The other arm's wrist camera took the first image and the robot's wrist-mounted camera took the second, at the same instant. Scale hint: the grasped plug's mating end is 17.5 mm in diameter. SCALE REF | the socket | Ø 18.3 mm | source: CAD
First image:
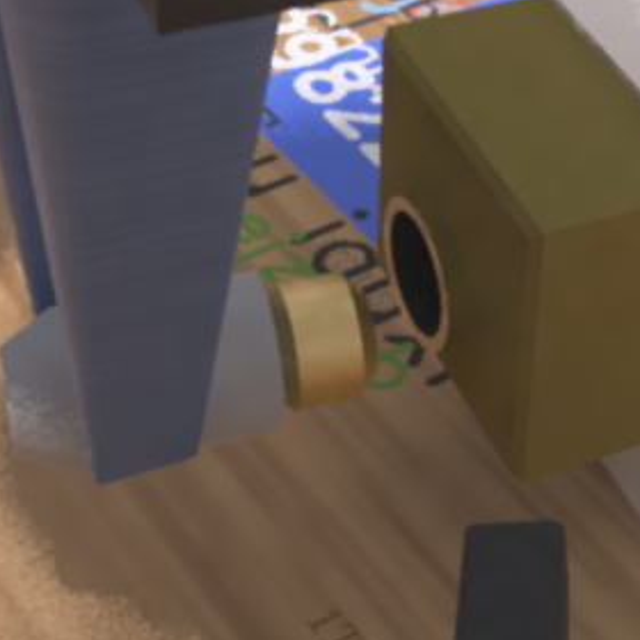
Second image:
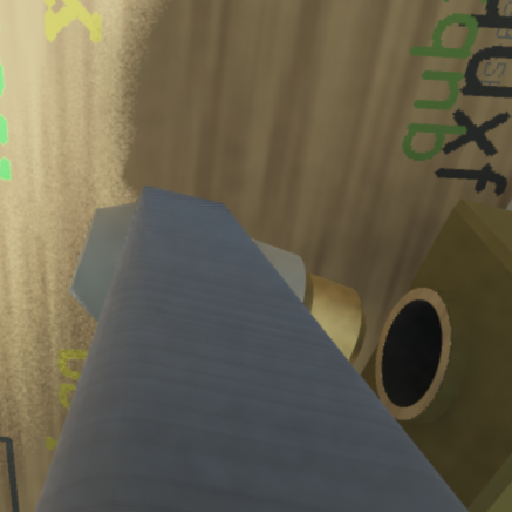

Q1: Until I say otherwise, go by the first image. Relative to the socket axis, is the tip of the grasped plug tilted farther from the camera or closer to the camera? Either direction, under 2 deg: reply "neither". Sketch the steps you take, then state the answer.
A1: Tip at (366, 331)
30 mm back along its center line: (147, 374)
If it were straight, that would be at (154, 391)
The difference has a component of 3.7 px farther from the camera
At about 1.38 px/mm, that's 3.7 / 1.38 = 2.7 mm
Its back end leans asin(2.7 / 30) = 5° that way, so its tip points closer to the camera
Answer: Closer
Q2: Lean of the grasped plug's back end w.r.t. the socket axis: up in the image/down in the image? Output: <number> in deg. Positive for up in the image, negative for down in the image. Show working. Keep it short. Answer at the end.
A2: Tip at (366, 331)
30 mm back along its center line: (147, 374)
If it were straight, that would be at (154, 391)
The difference has a component of 18.0 px up in the image
At about 7.62 px/mm, that's 18.0 / 7.62 = 2.4 mm
Its back end leans asin(2.4 / 30) = 5° that way, so its tip points down in the image
Answer: 5
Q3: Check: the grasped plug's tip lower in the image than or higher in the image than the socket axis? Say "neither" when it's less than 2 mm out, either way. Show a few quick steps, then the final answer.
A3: Tip at (366, 331), socket at (415, 274)
Gap along the axis ≈ 8.6 mm
Pushed straight in, it lands at (423, 315)
Its miss has a component of 42.4 px down in the image
Scale that way ≈ 7.21 px/mm
Offset = 42.4 / 7.21 = 5.9 mm
Answer: Lower
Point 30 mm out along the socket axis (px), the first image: (208, 329)
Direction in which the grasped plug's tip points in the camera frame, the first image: [0.94, -0.14, 0.31]
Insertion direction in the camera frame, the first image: [0.89, -0.20, 0.40]
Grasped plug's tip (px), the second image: (345, 339)
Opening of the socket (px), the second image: (409, 352)
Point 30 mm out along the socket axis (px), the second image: (237, 315)
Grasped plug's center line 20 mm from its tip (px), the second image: (241, 304)
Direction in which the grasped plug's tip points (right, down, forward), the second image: [0.94, 0.31, 0.15]
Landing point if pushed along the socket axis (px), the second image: (391, 349)
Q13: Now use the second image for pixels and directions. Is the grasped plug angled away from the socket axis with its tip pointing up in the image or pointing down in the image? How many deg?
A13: 6 deg down
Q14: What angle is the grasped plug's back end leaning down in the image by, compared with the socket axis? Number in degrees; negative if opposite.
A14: -6
